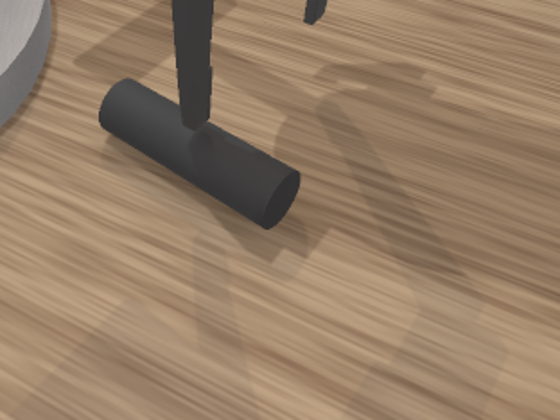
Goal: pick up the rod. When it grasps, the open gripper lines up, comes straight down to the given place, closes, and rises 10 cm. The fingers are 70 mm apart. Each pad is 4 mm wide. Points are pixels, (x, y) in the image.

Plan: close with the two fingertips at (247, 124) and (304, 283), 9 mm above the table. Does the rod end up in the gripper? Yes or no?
No
